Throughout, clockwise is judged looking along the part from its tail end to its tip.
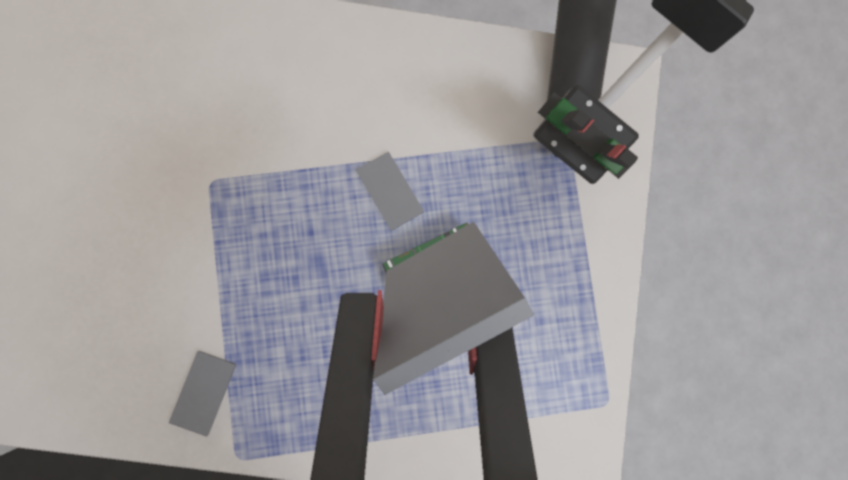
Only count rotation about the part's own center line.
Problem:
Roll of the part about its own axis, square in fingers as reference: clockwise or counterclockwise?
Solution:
counterclockwise
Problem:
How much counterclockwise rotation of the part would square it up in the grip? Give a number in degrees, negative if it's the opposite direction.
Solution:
-30
